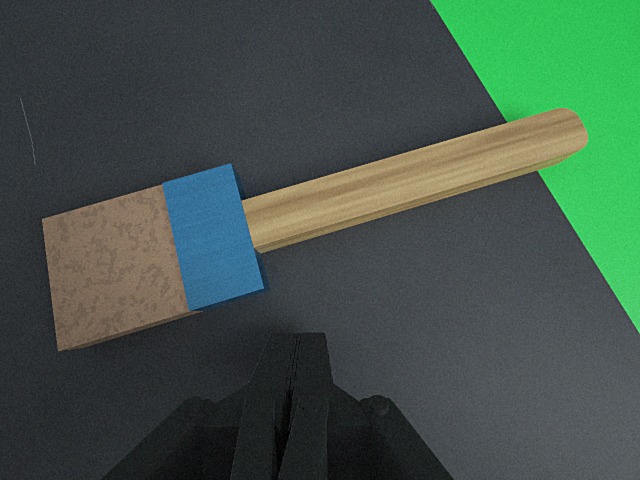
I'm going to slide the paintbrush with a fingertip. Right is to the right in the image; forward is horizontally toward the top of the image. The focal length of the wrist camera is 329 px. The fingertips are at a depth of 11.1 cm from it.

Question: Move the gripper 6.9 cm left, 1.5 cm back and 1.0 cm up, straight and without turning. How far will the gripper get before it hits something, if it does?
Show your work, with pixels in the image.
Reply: Path of the gripper's tip: (298, 358) to (67, 415)
Height above the table: 0.8 cm to 1.8 cm
Nothing is in the way.
Answer: All the way

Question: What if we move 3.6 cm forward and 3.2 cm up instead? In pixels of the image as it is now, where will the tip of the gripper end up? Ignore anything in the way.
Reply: (290, 232)

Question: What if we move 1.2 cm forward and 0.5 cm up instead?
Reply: (298, 322)

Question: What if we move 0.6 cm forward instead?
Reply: (299, 338)
